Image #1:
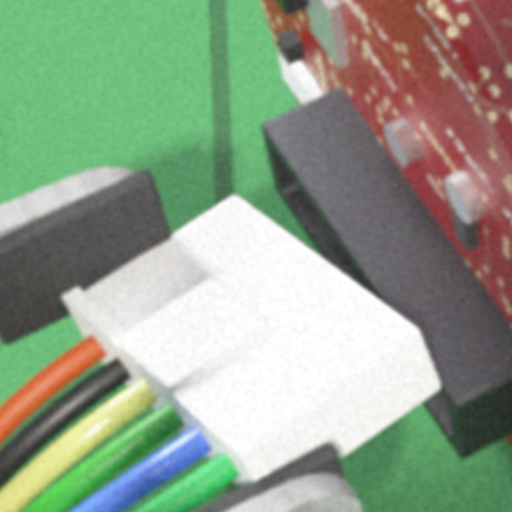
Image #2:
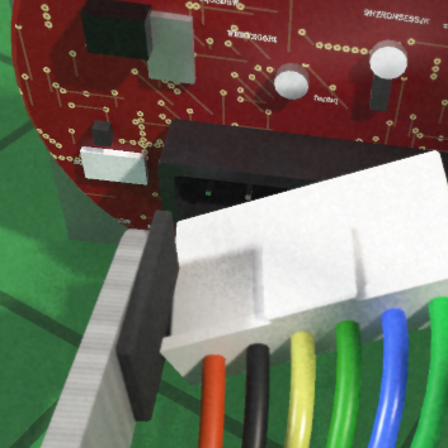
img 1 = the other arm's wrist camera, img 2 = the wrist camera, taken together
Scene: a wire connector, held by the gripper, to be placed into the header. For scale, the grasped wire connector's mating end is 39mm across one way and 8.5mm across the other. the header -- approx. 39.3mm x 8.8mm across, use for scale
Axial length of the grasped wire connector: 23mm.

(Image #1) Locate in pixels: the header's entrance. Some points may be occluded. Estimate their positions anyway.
[361, 291]

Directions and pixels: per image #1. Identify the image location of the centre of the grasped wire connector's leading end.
[334, 287]

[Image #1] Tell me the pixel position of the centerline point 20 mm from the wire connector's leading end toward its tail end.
[185, 387]

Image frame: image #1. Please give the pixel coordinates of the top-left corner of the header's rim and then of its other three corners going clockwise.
[271, 145], [447, 400], [452, 440], [281, 191]

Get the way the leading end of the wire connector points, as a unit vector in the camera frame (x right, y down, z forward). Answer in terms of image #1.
[0.76, -0.58, 0.30]

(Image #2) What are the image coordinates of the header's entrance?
[306, 211]

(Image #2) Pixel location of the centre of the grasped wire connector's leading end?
[313, 205]

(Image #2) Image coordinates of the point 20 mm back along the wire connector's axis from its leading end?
[323, 314]

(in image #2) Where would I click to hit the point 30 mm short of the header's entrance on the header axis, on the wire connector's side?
[288, 376]

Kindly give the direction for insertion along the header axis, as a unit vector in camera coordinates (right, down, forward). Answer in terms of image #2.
[0.01, -0.77, 0.63]

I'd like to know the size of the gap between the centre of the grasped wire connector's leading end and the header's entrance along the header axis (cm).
0.3 cm

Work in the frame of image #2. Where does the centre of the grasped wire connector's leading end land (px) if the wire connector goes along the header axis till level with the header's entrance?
[314, 190]

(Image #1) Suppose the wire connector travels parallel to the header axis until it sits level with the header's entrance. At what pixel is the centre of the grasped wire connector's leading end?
[361, 274]

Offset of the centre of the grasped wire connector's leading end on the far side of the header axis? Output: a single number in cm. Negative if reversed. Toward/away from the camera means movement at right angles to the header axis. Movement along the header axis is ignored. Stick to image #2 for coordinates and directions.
-0.5

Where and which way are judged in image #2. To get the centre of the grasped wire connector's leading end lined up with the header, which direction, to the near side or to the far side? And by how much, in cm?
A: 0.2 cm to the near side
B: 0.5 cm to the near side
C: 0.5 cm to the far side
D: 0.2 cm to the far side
C

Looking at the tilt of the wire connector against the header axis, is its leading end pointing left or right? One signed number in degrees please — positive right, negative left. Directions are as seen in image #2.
-8

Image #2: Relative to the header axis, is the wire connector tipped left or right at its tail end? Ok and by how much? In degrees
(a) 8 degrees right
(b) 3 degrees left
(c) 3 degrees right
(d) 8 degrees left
a

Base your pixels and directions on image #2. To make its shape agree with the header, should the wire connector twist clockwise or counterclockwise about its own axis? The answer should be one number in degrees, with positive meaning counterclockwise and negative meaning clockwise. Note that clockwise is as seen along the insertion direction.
-23

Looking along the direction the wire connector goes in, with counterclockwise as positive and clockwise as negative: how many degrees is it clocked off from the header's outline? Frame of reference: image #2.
23°

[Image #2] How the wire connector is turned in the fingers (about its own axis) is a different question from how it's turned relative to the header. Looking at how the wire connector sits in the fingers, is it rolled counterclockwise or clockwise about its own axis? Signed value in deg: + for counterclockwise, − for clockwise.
21

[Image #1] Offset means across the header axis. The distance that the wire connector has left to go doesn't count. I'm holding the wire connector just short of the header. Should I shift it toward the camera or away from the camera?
I should shift it away from the camera.

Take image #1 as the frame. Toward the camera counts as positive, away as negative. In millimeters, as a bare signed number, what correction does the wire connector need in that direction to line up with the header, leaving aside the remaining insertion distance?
-4

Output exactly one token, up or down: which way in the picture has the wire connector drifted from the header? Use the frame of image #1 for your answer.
up

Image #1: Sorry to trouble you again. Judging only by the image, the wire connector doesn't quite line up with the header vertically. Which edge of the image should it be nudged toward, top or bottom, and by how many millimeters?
Bottom, 2 mm
